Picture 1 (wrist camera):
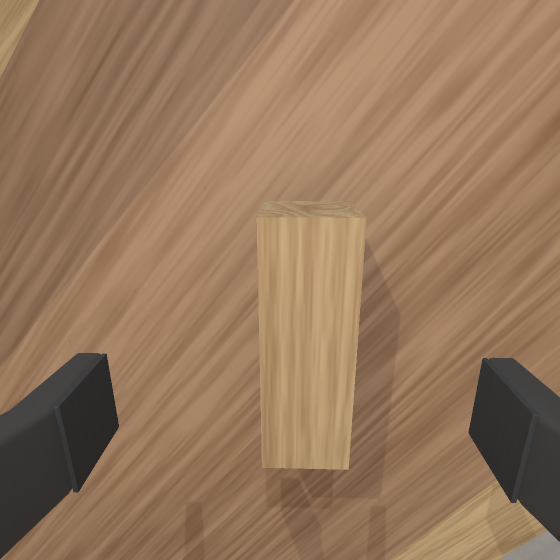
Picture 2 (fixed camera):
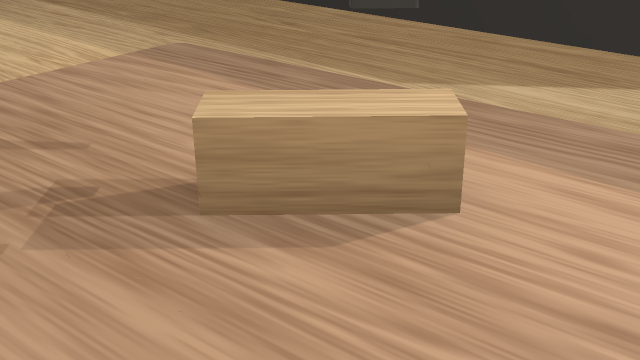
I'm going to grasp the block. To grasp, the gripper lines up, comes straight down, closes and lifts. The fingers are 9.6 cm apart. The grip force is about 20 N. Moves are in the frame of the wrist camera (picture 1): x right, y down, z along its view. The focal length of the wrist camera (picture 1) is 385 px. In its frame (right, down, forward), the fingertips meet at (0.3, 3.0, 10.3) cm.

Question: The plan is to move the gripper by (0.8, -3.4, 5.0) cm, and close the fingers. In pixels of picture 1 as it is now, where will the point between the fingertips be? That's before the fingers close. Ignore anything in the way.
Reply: (308, 271)

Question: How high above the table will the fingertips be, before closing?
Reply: 3.4 cm

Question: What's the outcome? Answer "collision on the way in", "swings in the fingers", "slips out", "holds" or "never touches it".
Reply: holds

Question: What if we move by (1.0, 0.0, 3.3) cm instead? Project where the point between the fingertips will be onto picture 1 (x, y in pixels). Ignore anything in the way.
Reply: (316, 366)

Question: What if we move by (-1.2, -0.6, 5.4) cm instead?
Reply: (257, 339)
